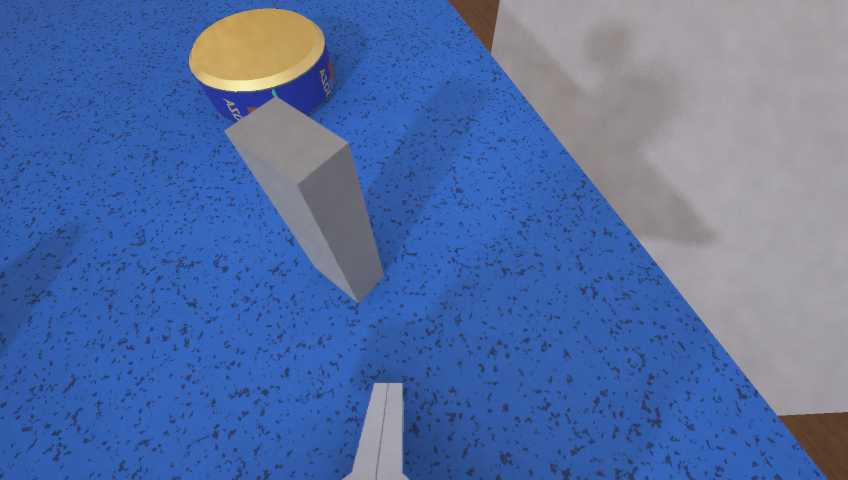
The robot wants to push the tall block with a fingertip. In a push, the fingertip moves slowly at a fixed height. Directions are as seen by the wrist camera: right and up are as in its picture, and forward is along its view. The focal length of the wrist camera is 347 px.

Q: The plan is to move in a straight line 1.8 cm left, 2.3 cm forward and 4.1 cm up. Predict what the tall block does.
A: It slides along with almost no turn.

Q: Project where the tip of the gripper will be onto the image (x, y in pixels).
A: (356, 289)

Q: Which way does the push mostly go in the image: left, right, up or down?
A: up

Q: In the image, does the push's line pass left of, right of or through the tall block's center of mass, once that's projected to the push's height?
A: Through it
